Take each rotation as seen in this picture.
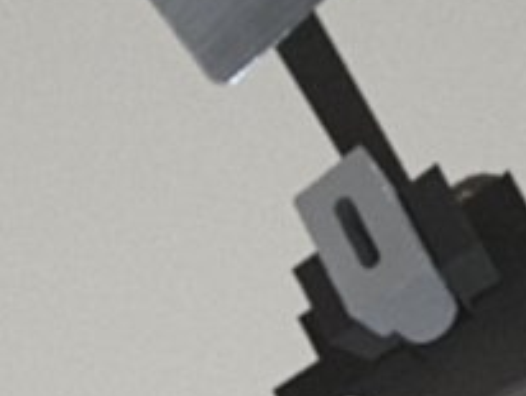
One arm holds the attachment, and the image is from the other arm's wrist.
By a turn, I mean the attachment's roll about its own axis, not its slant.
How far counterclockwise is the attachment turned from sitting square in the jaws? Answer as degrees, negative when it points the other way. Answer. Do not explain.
0
